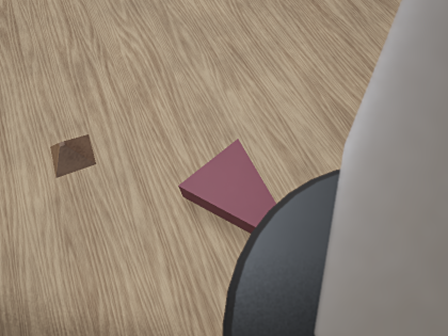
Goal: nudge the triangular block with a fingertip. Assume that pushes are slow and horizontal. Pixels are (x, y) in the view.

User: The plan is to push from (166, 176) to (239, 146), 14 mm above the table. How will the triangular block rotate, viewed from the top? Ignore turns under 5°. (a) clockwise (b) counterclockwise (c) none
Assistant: a
